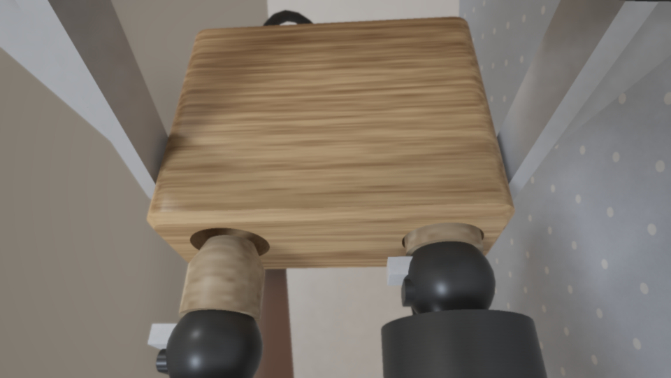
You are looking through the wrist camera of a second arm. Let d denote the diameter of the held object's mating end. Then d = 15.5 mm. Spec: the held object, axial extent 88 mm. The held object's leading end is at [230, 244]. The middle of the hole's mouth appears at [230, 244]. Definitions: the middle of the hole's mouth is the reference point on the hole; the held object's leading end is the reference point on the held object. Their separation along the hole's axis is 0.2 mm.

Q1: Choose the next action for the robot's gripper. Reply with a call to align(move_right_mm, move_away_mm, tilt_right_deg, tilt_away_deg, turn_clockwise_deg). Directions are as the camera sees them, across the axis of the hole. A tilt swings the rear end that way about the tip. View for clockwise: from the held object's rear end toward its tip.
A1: align(-0.1, 0.3, 0, 0, 0)
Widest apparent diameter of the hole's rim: 80 px
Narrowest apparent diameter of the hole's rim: 30 px
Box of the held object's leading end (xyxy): [206, 235, 254, 253]
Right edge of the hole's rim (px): [269, 248]
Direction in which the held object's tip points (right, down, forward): [0.00, -0.86, 0.51]
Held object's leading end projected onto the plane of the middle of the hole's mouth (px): [231, 244]
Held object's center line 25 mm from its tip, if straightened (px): [212, 372]
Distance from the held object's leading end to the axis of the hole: 0.3 mm
